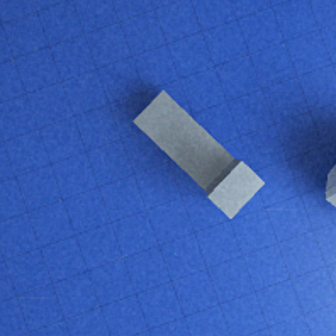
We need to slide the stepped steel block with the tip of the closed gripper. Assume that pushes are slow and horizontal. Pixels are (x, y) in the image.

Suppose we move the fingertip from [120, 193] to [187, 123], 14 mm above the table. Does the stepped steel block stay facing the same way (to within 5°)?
No.
